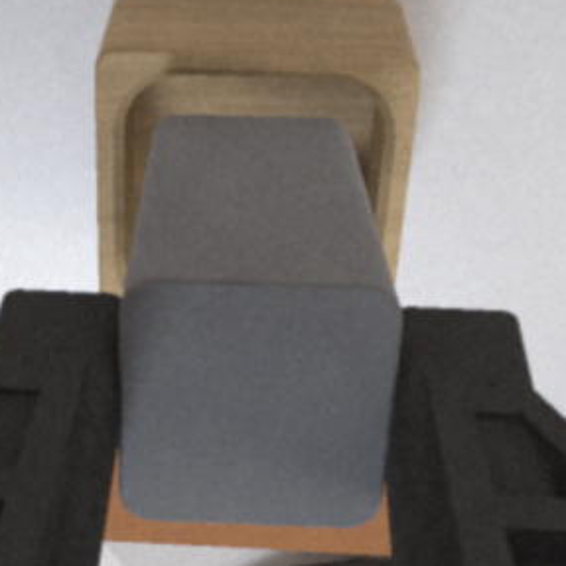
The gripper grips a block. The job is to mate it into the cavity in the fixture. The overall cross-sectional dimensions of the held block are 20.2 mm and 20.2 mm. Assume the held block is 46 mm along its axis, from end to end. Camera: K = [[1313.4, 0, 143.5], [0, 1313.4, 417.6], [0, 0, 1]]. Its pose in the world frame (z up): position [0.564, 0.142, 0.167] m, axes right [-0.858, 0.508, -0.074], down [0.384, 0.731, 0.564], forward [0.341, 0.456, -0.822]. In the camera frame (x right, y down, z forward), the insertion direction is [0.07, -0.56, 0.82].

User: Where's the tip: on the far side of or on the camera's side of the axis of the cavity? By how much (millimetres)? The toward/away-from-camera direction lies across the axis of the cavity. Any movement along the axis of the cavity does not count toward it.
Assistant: 0.3 mm to the camera's side

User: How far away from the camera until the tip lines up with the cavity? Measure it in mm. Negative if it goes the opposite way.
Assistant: 0.3

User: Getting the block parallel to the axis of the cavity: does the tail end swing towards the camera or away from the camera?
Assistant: Away

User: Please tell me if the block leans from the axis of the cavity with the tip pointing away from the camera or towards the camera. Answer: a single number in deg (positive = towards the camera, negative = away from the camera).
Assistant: -7.0

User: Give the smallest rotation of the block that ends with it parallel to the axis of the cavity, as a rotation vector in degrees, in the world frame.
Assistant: [-6, 4, 0]

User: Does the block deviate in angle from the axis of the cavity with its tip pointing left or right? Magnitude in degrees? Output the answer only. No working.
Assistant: 1.1° left

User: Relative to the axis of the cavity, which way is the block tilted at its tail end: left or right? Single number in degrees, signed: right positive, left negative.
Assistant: 1.1

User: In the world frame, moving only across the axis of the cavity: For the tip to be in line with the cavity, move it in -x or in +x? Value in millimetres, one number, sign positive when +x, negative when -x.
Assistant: 0.0

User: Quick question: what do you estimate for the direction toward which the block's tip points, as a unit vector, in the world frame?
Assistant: [0.08, 0.10, -0.99]

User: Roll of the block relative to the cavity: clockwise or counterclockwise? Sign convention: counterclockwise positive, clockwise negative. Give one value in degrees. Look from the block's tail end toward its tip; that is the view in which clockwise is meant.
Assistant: 0.0

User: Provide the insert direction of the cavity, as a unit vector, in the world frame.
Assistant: [0.00, 0.00, -1.00]
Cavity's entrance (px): [249, 203]
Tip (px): [247, 210]
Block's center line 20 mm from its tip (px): [250, 280]
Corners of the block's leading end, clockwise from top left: [152, 112], [352, 117], [336, 303], [150, 297]
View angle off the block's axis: 18.4°
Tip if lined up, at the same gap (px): [249, 213]
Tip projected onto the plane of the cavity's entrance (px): [247, 200]
